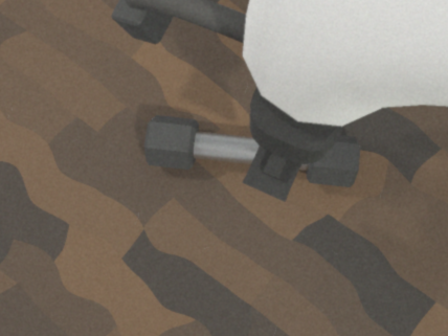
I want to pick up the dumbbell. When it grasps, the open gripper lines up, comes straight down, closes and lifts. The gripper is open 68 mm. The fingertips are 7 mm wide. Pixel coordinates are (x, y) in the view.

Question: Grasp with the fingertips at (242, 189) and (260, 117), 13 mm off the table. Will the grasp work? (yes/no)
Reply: yes
